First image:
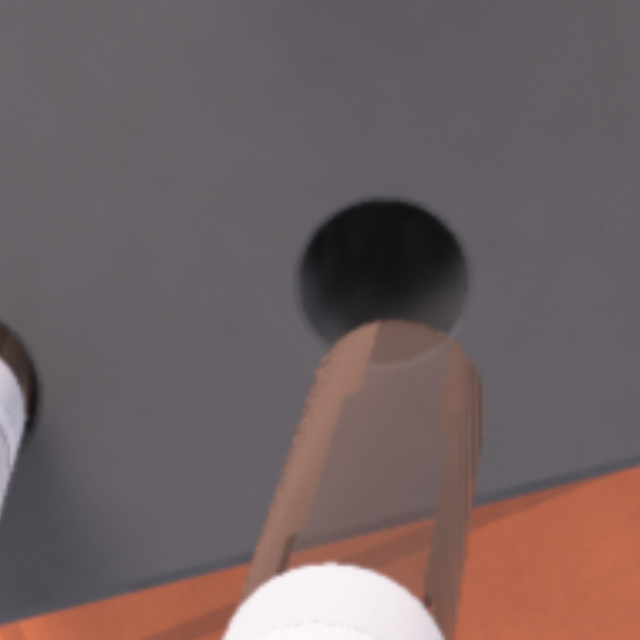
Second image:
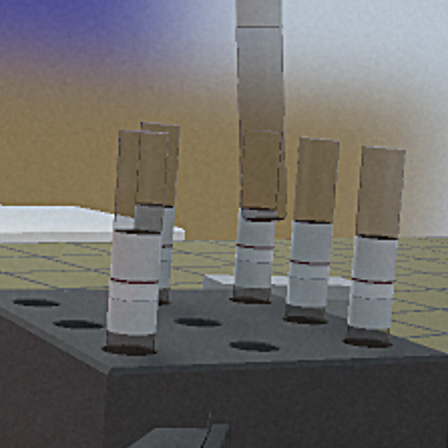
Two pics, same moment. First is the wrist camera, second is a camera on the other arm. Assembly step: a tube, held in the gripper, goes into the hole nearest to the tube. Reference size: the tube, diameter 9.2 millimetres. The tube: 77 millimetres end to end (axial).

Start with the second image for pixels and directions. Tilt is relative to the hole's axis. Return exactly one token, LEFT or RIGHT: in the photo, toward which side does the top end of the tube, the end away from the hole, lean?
LEFT
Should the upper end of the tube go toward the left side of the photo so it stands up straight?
No
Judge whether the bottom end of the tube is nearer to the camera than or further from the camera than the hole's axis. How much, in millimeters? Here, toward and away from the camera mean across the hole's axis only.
0 mm
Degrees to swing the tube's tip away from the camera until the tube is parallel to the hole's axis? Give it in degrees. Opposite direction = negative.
-1.5
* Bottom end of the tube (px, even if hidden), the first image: (398, 399)
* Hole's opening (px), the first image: (383, 283)
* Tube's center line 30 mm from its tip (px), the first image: (351, 599)
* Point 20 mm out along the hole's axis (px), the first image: (395, 375)
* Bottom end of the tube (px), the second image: (264, 219)
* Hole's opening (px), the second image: (255, 346)
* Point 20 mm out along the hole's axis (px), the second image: (262, 250)
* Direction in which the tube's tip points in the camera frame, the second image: [0.01, 0.99, 0.16]
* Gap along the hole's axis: 26 mm
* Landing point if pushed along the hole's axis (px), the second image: (254, 345)
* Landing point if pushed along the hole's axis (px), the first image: (383, 276)
